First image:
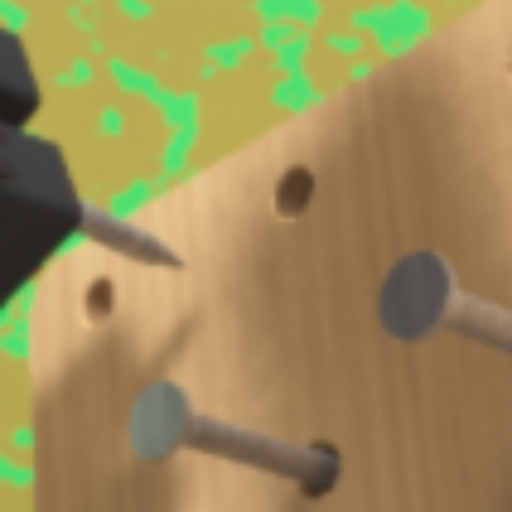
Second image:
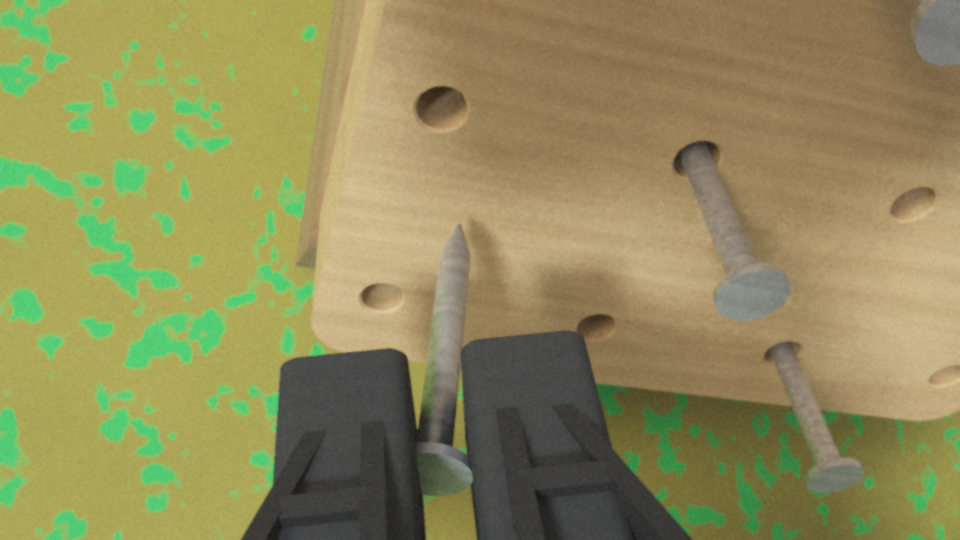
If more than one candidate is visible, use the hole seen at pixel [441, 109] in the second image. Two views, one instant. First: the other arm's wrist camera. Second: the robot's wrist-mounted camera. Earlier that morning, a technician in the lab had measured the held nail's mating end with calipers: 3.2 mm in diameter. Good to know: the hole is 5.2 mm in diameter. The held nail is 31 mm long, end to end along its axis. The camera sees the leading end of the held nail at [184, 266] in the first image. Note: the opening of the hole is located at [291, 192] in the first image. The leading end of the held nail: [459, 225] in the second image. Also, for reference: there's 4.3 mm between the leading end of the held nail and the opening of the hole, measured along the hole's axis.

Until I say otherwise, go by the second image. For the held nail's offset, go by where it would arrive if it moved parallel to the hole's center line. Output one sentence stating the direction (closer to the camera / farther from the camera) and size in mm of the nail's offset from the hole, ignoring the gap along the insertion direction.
The nail is 12.3 mm farther from the camera.
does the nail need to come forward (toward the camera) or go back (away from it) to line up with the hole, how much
forward, 12.3 mm
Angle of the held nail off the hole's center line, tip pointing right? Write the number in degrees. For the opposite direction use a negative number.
8
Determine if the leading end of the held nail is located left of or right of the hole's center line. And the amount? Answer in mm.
Right, 0.8 mm
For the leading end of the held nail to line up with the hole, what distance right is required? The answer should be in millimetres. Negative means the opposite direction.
-0.8
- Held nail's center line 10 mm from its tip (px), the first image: [106, 229]
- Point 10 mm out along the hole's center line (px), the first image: [218, 162]
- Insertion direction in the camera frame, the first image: [0.79, 0.23, 0.56]
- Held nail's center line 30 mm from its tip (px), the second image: [431, 467]
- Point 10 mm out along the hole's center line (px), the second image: [446, 172]
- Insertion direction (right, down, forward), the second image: [-0.08, -0.72, 0.69]
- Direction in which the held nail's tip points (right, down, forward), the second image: [0.06, -0.72, 0.69]
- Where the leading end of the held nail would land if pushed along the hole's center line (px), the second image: [457, 199]
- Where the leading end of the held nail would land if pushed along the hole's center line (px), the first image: [215, 278]
